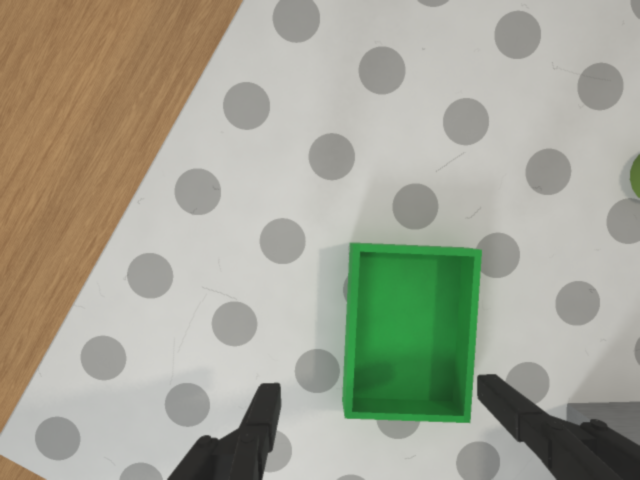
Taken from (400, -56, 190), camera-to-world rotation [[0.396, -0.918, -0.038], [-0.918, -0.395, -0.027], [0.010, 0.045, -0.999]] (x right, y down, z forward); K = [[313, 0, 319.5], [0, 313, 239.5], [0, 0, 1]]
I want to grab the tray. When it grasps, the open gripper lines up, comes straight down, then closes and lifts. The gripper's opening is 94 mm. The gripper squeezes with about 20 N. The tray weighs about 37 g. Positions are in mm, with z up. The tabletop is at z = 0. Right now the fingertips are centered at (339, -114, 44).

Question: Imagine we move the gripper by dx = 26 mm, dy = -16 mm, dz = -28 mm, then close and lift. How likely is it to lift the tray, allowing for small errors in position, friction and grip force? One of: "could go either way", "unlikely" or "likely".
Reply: could go either way

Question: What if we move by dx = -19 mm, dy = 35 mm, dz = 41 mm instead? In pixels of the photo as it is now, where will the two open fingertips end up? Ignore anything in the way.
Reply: (153, 469) and (424, 457)

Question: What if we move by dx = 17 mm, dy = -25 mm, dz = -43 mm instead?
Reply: (337, 347) and (489, 342)

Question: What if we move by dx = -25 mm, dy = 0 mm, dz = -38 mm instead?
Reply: (272, 397) and (427, 391)

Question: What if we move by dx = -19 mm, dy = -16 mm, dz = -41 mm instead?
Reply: (300, 396) and (453, 390)

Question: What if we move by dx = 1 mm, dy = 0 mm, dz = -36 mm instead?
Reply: (288, 360) and (446, 354)
